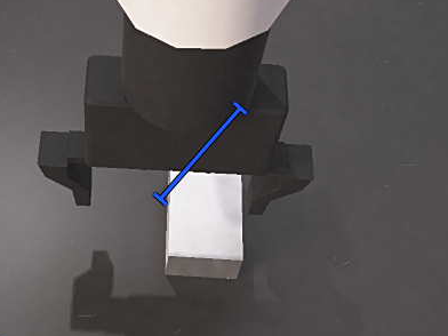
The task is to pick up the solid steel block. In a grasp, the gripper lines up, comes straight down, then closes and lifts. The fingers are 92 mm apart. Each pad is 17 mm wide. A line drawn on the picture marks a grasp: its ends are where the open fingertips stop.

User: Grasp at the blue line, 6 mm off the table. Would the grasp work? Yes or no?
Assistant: No
